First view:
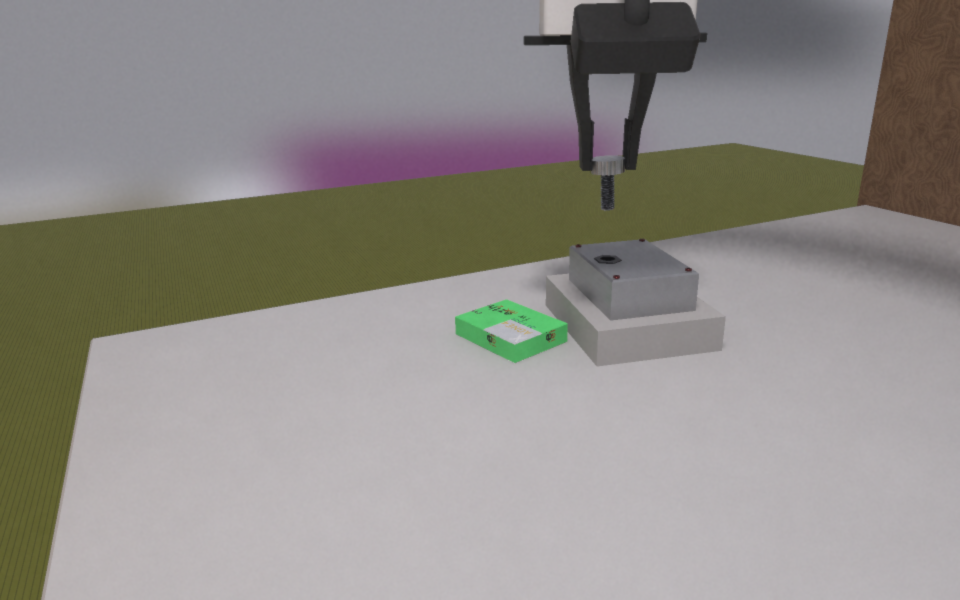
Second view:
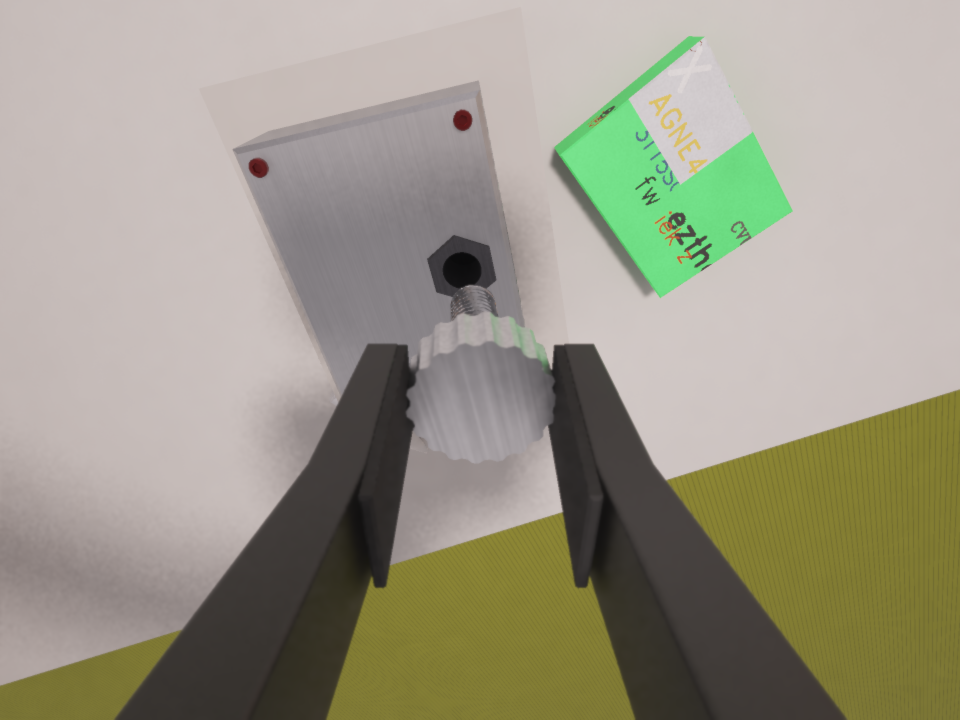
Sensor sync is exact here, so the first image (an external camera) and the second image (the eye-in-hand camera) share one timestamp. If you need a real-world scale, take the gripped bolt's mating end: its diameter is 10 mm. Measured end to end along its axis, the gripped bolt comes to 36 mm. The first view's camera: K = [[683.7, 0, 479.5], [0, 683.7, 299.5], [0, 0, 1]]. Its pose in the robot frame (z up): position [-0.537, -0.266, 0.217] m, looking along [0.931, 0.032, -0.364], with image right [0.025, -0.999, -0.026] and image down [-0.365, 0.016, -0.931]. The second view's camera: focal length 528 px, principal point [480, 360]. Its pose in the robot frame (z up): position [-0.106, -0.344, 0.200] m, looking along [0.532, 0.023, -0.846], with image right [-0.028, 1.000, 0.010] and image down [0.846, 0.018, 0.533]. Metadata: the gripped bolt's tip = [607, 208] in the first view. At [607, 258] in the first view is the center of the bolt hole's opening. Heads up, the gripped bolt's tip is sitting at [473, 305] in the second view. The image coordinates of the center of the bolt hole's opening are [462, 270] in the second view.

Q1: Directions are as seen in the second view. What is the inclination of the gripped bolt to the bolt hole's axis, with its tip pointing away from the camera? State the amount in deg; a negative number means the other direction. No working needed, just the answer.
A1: -0.1
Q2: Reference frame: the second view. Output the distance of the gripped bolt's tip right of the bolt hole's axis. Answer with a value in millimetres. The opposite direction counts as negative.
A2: 2.9
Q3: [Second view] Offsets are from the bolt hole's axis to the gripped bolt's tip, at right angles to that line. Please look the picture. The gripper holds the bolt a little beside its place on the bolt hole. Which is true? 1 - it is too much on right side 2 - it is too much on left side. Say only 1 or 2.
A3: 1
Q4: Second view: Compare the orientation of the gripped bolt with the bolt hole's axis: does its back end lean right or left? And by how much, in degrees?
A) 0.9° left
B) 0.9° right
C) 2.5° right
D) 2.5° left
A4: C
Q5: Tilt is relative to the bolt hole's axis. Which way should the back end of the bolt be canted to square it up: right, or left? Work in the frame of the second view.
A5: It should be canted left.
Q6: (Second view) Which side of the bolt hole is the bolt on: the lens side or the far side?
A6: the lens side
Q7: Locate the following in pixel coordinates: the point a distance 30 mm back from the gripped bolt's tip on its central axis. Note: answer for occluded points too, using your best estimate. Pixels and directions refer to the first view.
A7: [607, 166]
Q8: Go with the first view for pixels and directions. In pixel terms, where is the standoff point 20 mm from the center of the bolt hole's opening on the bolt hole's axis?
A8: [608, 232]
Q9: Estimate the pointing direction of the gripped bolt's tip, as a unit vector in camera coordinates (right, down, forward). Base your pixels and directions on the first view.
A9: [0.07, 0.93, 0.36]
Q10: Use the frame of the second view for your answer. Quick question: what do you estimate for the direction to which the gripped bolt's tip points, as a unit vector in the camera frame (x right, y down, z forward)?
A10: [-0.05, -0.53, 0.84]
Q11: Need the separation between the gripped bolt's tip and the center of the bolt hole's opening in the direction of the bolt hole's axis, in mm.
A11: 40.3 mm
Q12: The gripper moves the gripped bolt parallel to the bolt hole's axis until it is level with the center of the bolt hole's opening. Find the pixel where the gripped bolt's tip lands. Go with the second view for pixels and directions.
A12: [473, 241]
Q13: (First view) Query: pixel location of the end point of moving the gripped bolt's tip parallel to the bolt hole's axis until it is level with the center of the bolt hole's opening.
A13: [605, 262]
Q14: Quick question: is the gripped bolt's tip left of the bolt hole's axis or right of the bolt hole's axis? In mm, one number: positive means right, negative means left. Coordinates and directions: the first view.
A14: -1.6
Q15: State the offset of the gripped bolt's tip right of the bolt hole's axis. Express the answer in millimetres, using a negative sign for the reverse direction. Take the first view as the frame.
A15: -1.6
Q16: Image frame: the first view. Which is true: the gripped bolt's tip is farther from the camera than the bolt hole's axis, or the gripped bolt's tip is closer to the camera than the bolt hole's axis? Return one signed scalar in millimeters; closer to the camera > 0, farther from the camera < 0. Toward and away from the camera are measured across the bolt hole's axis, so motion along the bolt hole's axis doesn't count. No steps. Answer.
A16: 9.2
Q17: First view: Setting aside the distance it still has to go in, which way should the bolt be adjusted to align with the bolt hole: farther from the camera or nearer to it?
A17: Farther
